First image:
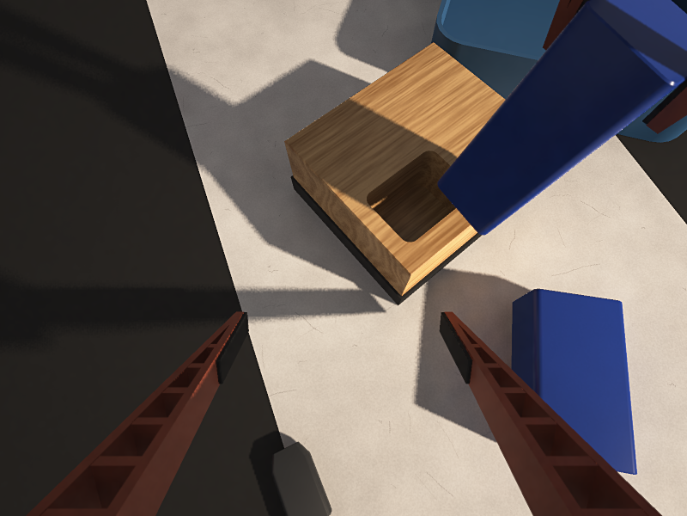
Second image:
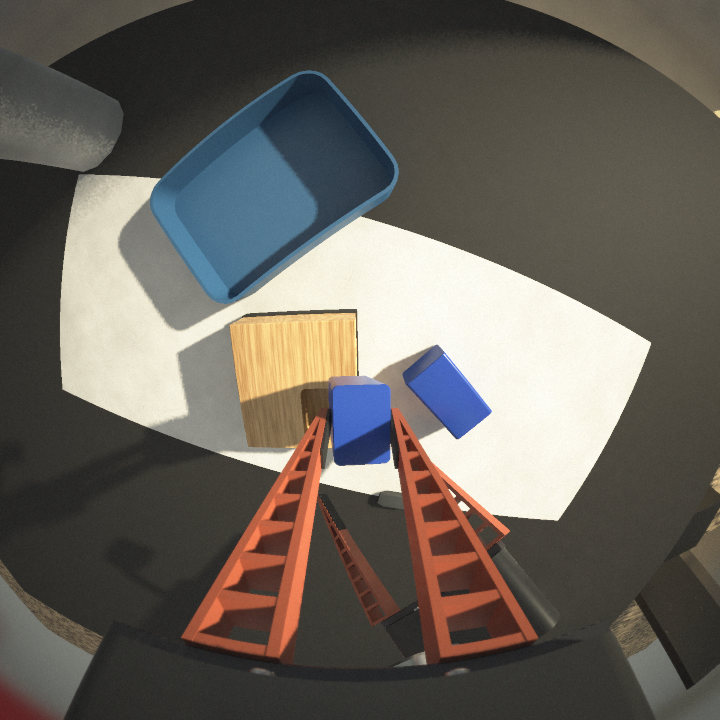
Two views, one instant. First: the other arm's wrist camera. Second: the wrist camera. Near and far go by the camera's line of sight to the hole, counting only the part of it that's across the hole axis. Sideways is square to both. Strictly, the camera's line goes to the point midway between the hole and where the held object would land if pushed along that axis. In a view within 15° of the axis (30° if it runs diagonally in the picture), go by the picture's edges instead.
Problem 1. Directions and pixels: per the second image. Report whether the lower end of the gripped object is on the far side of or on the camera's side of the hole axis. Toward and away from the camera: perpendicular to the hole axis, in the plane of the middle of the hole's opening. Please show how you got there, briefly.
The second image: tip at (349, 404), hole at (322, 415)
The first image: tip at (486, 190), hole at (420, 194)
Let g be the gap along the axis, d the offset away from the second image's camera, and s the offset to the right in the second image
s ≈ 16.3 mm
In the second image it looks -10.0 mm out along the axis: 0.46 g + 0.89 d - 0.07 s = -10.0
In the first image it looks 8.3 mm out along the axis: 0.53 g - 0.63 d - 0.56 s = 8.3
Solving: g = 13.0 mm, d = -16.7 mm
Final answer: camera's side
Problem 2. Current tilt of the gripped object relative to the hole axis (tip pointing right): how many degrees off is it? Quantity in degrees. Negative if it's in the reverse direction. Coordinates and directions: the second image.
-4
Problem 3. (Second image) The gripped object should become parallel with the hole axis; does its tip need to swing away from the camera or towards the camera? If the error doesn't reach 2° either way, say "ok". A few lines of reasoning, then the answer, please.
Tip at (349, 404)
50 mm back along its center line: (358, 419)
If it were straight, that would be at (346, 446)
The difference has a component of 26.2 px towards the camera
At about 1.76 px/mm, that's 26.2 / 1.76 = 14.9 mm
Its rear end leans asin(14.9 / 50) = 17° that way, so its tip points away from the camera
Final answer: towards
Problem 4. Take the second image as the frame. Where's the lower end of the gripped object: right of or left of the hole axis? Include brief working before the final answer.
Tip at (349, 404), hole at (322, 415)
Gap along the axis ≈ 12.9 mm
Pushed straight in, it lands at (349, 396)
Its miss has a component of 24.0 px right
Scale that way ≈ 1.48 px/mm
Offset = 24.0 / 1.48 = 16.2 mm
Final answer: right
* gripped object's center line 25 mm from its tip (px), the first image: (534, 145)
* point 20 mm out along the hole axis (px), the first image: (429, 166)
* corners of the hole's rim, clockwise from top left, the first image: (362, 197), (430, 147), (478, 190), (408, 246)
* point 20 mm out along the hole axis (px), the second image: (319, 429)
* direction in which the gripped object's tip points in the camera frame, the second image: [-0.12, -0.03, 0.99]
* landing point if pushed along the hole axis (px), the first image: (476, 207)
